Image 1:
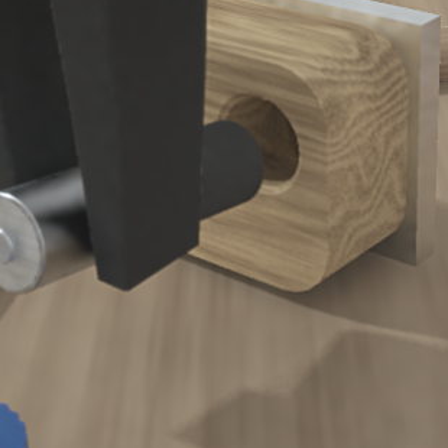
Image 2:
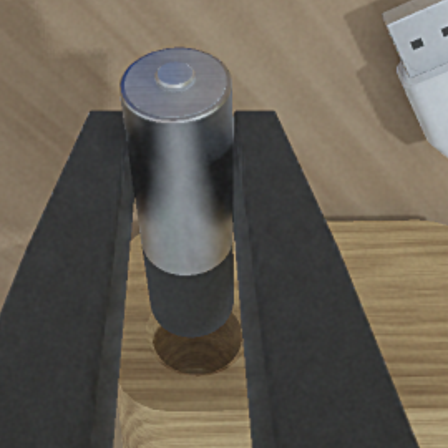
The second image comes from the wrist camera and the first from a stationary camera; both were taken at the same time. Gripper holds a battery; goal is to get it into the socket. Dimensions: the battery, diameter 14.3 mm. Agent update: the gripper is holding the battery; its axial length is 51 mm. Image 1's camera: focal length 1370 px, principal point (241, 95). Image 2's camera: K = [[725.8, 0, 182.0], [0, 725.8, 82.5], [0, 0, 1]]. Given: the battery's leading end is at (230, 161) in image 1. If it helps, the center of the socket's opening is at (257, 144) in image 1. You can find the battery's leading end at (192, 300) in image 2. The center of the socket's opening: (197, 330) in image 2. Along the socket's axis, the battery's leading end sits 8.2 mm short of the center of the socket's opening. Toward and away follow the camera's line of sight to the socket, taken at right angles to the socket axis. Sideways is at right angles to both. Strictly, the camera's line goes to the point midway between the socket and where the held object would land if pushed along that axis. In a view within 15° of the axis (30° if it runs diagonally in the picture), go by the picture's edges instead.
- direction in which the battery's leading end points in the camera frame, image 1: [0.61, -0.19, 0.77]
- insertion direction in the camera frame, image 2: [0.02, 0.83, 0.56]
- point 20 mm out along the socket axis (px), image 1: (178, 186)
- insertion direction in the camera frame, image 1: [0.63, -0.31, 0.71]
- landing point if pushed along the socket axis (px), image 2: (192, 330)
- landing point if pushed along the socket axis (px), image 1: (261, 145)
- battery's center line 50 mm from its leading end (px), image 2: (175, 80)

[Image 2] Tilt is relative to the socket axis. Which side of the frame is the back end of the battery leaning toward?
Left

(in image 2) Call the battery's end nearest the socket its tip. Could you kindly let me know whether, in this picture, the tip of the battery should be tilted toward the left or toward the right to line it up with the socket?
The tip should be tilted toward the left.

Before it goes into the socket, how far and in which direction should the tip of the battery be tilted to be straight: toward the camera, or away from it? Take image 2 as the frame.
8° toward the camera

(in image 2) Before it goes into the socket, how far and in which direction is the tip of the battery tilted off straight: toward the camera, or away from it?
8° away from the camera

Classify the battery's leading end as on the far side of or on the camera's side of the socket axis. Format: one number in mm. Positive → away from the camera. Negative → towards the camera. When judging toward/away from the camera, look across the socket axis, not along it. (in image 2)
-0.1
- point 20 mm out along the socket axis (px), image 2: (196, 251)

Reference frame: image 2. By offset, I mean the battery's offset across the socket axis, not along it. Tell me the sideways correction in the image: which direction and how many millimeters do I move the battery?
Right, 0.8 mm

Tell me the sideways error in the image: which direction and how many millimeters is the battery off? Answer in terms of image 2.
Left, 0.8 mm
